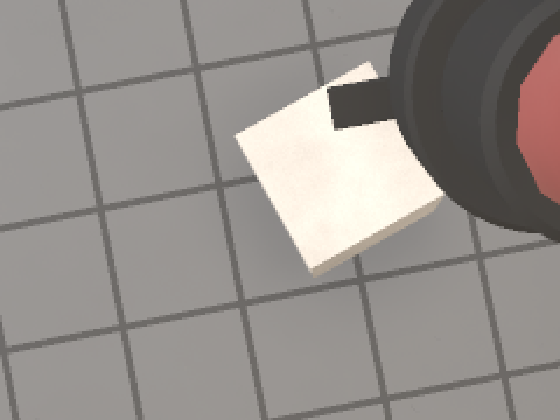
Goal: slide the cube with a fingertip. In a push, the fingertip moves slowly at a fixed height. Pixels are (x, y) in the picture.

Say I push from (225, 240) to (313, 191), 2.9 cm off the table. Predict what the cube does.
It slides along with almost no turn.
